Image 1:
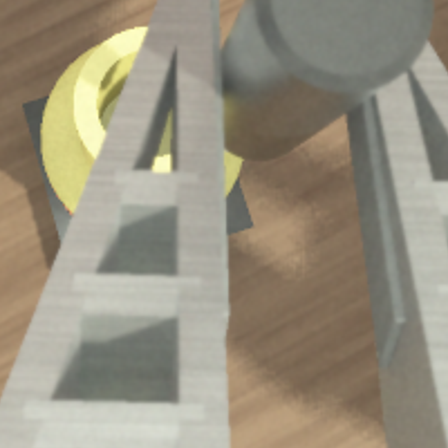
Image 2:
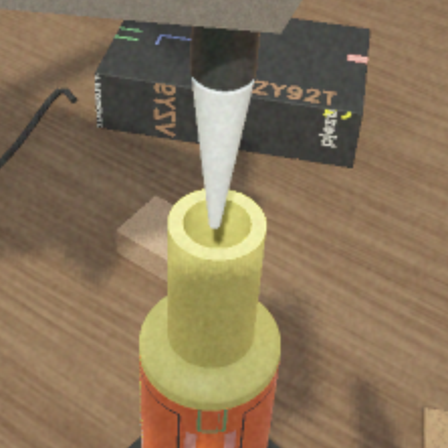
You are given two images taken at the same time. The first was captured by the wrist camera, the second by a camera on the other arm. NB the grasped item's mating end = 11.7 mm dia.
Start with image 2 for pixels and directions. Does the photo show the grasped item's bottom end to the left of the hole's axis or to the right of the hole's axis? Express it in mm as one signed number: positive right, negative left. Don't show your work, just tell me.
-0.6
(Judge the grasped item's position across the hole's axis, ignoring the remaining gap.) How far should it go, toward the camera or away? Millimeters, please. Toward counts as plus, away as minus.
-12.1 mm
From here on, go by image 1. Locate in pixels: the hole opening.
[150, 102]
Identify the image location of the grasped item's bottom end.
[225, 141]
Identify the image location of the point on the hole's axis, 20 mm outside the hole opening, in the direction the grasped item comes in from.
[155, 82]
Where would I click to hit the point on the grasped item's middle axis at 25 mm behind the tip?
[243, 120]
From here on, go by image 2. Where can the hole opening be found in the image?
[217, 222]
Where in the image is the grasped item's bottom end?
[214, 224]
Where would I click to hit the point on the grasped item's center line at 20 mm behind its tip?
[218, 152]
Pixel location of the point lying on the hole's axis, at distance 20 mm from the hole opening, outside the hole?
[221, 157]
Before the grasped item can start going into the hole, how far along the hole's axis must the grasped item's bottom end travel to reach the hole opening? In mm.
11.9 mm
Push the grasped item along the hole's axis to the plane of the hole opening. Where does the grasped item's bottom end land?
[212, 262]
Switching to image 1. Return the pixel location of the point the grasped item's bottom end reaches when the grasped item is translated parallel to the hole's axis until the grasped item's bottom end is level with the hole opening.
[218, 150]
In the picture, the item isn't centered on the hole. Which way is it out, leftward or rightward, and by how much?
Rightward, 10.0 mm
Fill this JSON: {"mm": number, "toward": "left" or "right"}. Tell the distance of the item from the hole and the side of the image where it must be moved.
{"mm": 10.0, "toward": "left"}
